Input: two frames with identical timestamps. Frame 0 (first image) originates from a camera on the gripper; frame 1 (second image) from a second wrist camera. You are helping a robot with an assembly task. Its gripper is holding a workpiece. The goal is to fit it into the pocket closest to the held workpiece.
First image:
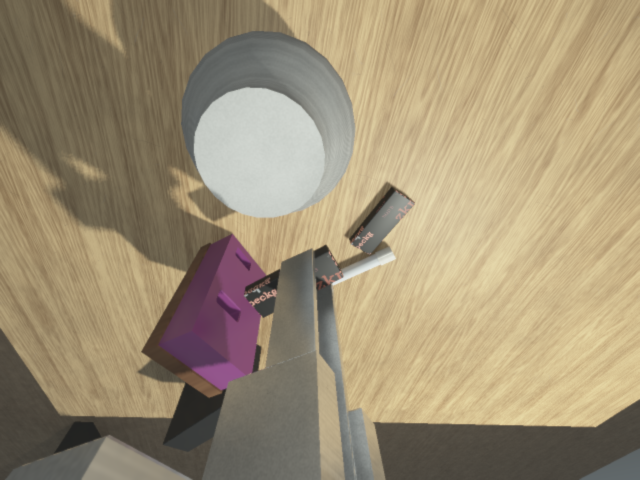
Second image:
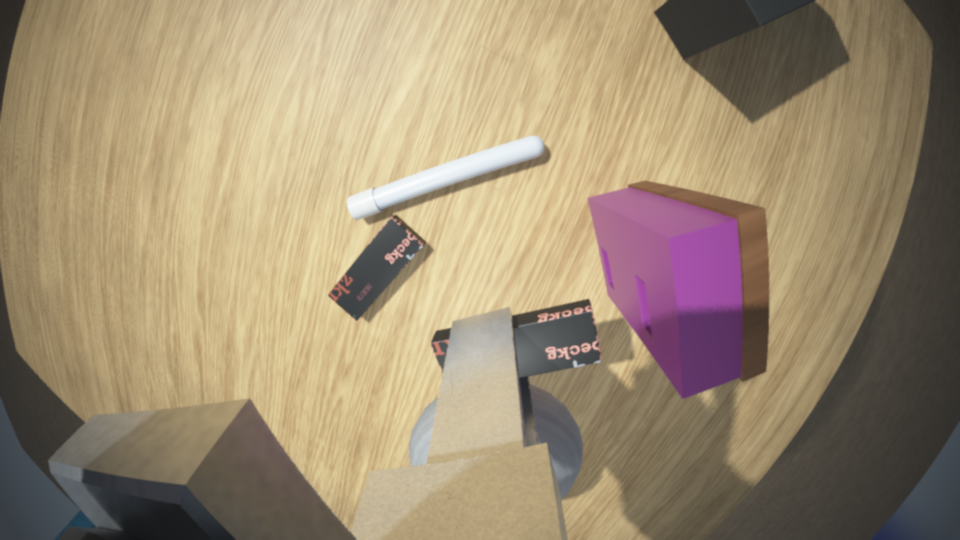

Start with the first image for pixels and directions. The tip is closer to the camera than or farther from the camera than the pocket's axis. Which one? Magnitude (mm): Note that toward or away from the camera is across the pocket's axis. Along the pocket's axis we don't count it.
5.4 mm closer
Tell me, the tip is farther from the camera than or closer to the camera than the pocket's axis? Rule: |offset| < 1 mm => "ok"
Closer
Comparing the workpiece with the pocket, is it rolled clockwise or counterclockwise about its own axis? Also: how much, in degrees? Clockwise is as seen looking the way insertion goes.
3 degrees clockwise
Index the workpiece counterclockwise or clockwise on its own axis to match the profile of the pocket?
Counterclockwise
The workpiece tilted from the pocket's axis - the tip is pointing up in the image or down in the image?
Down
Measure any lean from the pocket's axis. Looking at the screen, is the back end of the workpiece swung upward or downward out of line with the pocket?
upward
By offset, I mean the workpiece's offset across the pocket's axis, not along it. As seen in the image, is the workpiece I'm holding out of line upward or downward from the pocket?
downward
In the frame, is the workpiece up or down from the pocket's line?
It's down from the line in the frame.
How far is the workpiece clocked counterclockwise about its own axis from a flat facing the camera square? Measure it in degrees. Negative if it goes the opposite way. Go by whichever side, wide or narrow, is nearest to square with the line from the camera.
33
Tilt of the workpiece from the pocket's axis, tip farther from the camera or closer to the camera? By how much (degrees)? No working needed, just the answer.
5 degrees closer
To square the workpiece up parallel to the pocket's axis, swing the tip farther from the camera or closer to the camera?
Farther
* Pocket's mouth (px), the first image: (229, 306)
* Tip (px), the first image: (254, 302)
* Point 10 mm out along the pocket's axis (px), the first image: (241, 300)
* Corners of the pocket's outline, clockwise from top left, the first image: (220, 289), (240, 310), (237, 321), (216, 301)
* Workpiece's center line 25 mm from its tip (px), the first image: (288, 285)
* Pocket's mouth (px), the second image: (644, 307)
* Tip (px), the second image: (596, 330)
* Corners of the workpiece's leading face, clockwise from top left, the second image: (589, 299), (592, 310), (601, 360), (598, 348)
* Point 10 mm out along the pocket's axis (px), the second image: (619, 314)
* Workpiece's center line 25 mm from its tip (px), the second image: (528, 344)
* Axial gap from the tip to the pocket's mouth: 20.9 mm
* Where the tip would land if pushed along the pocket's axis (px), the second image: (650, 314)
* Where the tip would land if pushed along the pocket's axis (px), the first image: (227, 314)
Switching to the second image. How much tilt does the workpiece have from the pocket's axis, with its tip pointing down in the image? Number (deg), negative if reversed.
3
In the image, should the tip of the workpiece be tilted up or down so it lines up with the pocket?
up
